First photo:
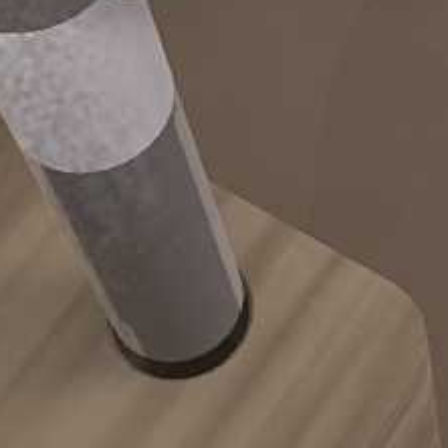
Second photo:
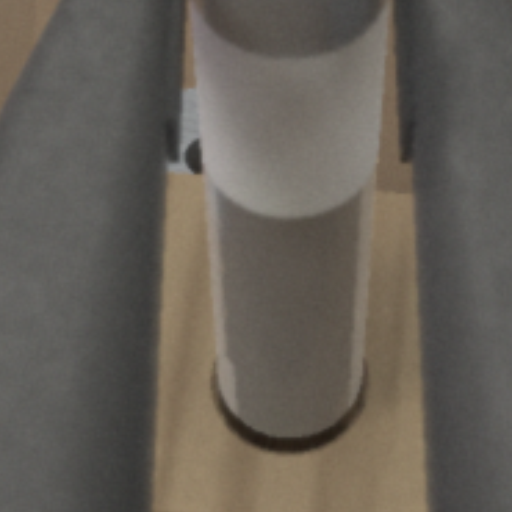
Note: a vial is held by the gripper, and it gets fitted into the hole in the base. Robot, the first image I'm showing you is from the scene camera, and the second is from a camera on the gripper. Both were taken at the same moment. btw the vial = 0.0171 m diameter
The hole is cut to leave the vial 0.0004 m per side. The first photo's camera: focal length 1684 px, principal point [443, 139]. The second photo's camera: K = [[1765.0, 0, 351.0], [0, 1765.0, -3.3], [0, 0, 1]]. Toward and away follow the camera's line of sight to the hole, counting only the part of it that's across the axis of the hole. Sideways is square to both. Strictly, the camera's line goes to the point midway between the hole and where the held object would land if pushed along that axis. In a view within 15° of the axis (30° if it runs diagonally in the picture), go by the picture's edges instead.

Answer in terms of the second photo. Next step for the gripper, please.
It's lined up and straight, so slide it straight in.
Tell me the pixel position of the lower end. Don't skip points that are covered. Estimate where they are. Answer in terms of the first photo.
[177, 302]
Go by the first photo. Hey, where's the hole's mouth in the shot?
[180, 312]
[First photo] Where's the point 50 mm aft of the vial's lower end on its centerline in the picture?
[91, 100]
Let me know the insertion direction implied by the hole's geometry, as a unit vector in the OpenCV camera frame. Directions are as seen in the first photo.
[0.04, 0.50, 0.87]
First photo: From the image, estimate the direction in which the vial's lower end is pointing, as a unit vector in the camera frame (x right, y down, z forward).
[0.04, 0.50, 0.87]
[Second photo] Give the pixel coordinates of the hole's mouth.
[290, 380]
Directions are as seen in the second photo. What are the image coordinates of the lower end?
[290, 373]
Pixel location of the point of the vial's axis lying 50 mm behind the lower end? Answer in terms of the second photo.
[290, 142]
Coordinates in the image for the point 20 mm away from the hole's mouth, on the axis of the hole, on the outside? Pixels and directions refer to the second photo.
[290, 300]
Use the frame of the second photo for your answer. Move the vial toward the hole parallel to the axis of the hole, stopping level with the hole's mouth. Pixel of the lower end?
[290, 383]
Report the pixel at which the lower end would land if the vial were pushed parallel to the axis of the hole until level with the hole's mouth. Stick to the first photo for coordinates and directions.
[181, 310]
